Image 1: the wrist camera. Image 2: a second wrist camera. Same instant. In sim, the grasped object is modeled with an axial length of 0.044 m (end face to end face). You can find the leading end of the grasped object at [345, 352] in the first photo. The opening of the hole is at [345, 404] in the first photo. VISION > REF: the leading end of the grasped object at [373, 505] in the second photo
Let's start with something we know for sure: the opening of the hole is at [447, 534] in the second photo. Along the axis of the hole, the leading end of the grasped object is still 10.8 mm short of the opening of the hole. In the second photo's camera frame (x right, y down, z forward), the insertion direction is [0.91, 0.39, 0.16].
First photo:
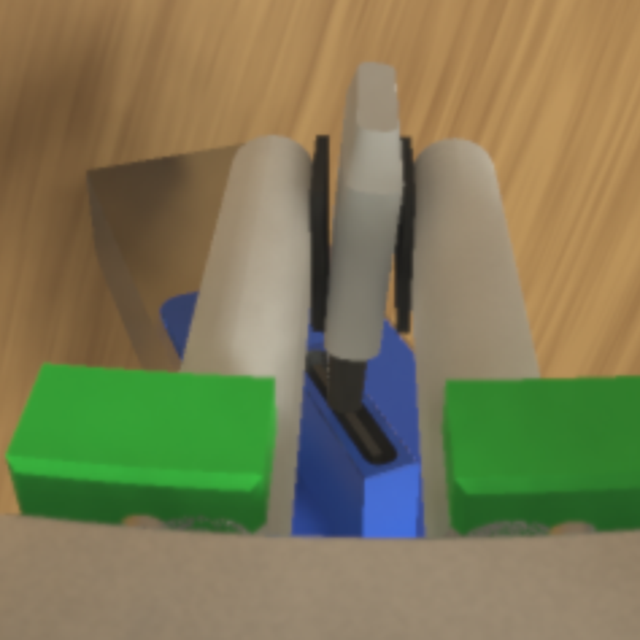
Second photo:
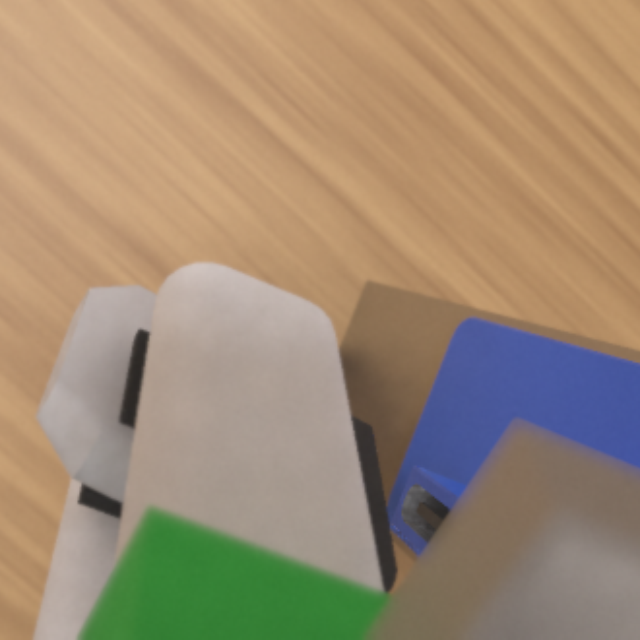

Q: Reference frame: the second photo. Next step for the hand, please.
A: Swing the grasped object's back end 5.5 degrees down in the image, pivoting on its leading end. Turn it 25.0 degrees counterclockwise, as seen from its back end. Then push it straight in.
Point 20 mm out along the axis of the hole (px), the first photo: [345, 306]
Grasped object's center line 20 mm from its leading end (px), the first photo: [358, 245]
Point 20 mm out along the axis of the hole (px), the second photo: [309, 480]
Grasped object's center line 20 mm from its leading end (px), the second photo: [238, 436]
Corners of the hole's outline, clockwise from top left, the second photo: [412, 479], [510, 556], [492, 603], [398, 516]
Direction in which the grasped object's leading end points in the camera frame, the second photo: [0.86, 0.48, 0.16]
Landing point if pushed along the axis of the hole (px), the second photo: [447, 533]
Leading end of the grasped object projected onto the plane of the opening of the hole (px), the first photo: [345, 403]
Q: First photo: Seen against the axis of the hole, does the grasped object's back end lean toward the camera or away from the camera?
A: Away
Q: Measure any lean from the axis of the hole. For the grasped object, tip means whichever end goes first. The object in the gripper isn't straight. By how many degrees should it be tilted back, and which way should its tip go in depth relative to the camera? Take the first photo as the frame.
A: 1.8°, tip away from the camera
